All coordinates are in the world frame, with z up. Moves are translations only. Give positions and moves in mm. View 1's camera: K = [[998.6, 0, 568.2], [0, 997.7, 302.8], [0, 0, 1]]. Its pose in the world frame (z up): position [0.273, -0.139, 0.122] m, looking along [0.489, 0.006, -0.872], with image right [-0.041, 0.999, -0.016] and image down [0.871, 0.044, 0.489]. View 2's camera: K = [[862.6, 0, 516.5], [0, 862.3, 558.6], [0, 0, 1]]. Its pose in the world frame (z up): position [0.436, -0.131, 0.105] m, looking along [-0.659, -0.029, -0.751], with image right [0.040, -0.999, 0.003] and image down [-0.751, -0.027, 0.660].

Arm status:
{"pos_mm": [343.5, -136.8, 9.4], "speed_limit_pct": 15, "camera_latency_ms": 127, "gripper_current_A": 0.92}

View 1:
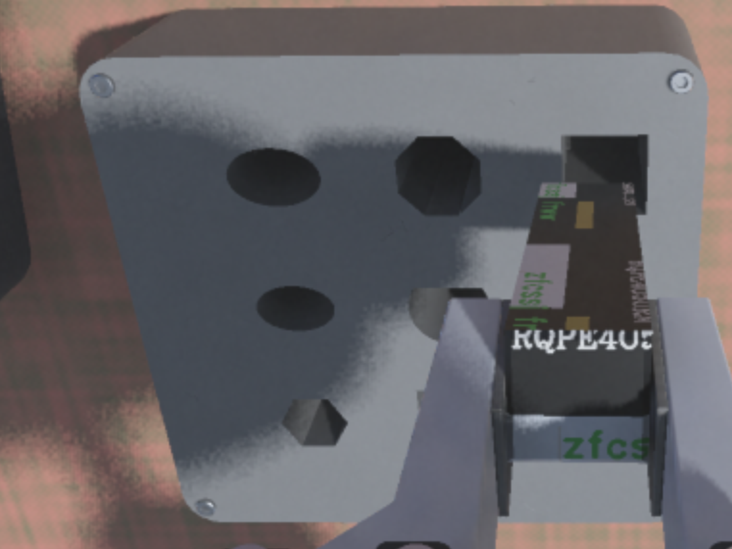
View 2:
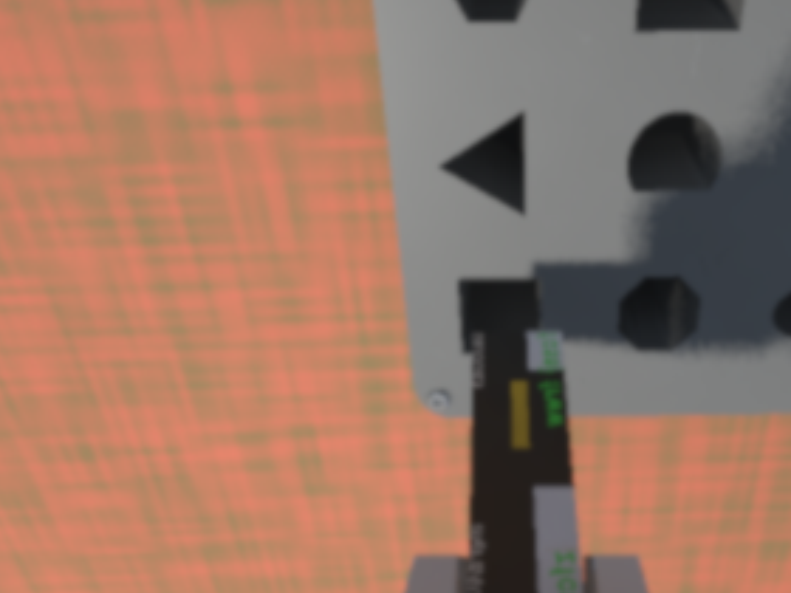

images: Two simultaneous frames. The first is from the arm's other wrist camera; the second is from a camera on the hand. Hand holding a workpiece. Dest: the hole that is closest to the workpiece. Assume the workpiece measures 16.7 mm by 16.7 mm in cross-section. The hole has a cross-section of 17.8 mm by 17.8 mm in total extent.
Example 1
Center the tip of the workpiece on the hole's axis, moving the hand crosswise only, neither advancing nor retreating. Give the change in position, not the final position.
[-1.1, 3.6, 0.0]
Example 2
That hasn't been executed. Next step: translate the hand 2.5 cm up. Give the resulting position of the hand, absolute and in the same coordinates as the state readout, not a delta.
[343.5, -136.8, 34.4]
